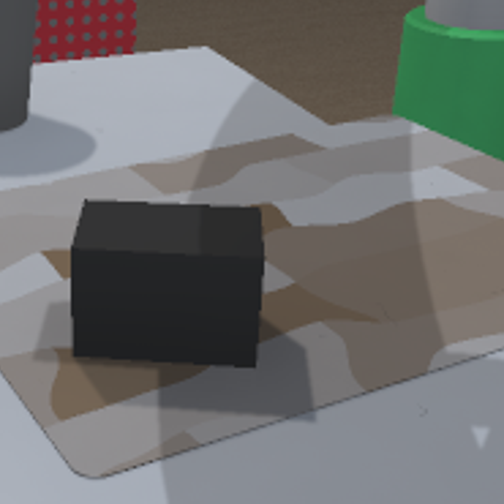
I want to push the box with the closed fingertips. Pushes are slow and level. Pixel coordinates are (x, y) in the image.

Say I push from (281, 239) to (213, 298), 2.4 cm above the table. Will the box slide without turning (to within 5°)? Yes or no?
No
